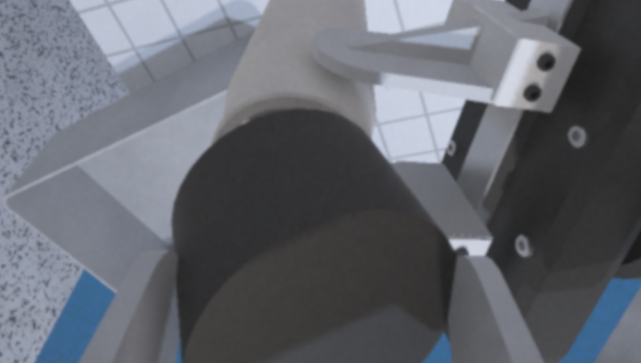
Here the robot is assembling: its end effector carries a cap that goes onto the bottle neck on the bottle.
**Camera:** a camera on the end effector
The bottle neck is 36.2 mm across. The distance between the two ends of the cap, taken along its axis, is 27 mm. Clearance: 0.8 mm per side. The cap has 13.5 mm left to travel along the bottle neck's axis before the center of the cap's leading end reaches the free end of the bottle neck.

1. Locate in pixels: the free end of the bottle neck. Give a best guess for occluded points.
[291, 166]
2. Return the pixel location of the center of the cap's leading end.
[284, 203]
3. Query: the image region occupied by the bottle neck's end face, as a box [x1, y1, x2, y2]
[212, 96, 370, 227]
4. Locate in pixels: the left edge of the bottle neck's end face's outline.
[212, 153]
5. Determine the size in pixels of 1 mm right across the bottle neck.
4.6
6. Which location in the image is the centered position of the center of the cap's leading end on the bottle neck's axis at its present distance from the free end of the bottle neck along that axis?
[283, 211]
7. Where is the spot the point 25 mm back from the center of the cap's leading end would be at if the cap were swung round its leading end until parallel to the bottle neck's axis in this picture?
[262, 330]
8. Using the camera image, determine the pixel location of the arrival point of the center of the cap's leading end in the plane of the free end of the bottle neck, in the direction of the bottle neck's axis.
[292, 159]
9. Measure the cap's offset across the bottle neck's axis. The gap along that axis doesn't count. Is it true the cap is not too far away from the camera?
Yes
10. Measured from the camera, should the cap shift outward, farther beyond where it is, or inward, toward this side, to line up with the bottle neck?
Outward
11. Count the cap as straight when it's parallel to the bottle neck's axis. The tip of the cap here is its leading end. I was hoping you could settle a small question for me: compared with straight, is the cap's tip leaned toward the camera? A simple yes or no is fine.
No
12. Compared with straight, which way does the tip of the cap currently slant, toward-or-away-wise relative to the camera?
Away from the camera
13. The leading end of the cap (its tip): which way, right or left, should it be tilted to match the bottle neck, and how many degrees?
Right, 21.7°
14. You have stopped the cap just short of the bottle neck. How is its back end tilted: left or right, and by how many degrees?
Right, 21.7°
